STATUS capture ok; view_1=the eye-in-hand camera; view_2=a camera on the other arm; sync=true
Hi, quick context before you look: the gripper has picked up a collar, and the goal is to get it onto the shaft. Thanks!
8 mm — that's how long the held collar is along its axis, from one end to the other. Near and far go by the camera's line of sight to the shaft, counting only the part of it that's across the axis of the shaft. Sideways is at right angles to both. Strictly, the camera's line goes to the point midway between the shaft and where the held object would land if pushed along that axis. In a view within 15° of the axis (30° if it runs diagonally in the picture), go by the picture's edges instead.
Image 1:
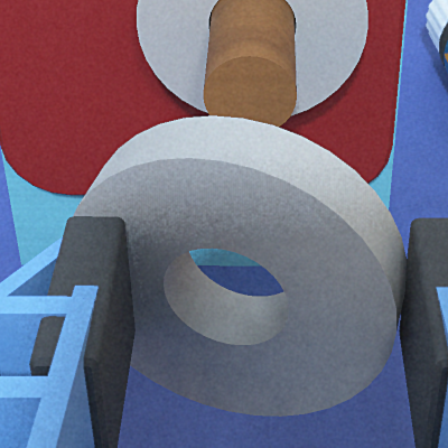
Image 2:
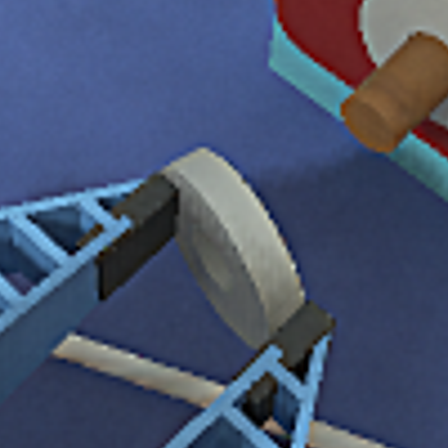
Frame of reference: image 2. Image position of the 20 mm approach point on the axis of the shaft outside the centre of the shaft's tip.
(296, 193)
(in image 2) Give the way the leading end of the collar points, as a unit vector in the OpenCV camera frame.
[0.87, -0.44, 0.23]
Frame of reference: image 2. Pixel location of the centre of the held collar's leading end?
(247, 238)
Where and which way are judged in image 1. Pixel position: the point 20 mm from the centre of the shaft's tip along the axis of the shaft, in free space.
(247, 185)
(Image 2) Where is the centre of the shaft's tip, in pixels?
(367, 126)
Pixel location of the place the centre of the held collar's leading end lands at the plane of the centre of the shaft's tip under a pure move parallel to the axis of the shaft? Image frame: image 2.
(368, 122)
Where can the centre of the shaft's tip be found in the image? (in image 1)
(250, 96)
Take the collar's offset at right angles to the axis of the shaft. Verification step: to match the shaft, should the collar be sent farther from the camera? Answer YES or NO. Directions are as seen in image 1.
YES
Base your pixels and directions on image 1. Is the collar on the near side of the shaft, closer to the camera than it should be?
Yes
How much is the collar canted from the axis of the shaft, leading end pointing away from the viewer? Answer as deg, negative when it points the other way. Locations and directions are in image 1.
-1
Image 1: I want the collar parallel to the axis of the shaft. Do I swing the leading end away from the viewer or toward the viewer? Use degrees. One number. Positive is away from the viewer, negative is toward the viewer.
1
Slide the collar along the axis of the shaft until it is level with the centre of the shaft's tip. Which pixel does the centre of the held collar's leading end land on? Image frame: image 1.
(250, 88)
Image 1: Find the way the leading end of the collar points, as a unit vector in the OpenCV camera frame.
[0.25, -0.55, 0.80]
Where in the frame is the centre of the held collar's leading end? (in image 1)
(245, 250)
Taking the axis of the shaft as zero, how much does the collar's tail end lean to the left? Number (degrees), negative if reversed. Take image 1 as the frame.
15
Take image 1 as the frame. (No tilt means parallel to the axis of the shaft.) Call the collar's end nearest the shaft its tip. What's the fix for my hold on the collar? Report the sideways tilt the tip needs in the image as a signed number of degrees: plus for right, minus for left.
-15°
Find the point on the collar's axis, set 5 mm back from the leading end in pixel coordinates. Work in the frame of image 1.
(232, 281)
